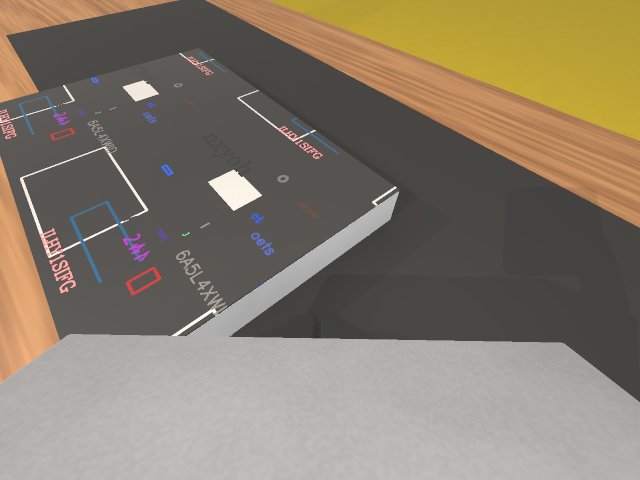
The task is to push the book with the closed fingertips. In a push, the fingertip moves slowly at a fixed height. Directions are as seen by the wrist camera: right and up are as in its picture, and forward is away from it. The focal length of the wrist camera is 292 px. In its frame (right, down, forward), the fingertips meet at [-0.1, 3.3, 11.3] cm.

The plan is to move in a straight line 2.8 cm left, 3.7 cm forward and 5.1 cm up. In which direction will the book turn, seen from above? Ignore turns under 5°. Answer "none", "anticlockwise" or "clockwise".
anticlockwise

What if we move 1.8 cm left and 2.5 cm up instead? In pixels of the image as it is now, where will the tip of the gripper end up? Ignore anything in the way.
[271, 261]
